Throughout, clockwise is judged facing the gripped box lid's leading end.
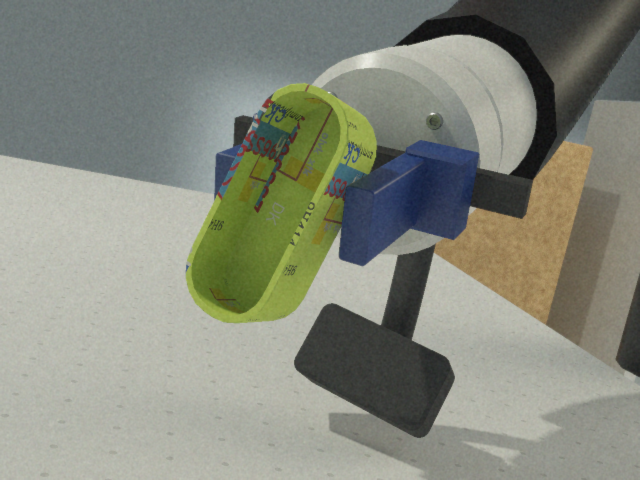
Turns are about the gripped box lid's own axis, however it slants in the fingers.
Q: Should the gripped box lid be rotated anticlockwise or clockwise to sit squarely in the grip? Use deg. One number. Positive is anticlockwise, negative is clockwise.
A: 13
